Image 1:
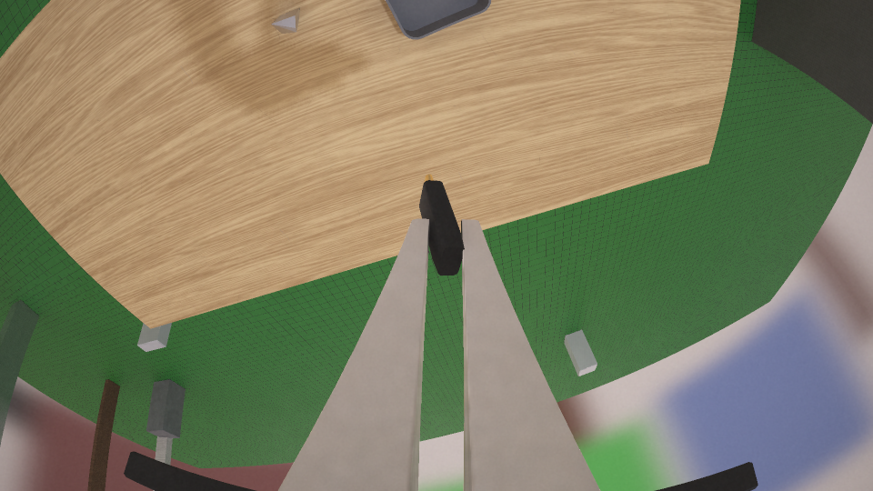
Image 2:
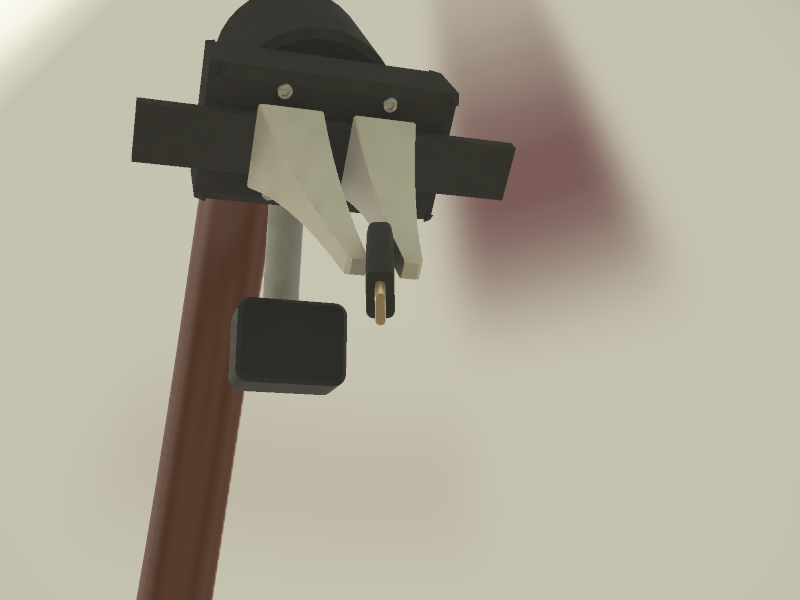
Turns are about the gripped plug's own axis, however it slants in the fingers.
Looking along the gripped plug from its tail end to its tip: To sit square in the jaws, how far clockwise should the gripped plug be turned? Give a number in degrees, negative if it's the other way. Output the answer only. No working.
-11
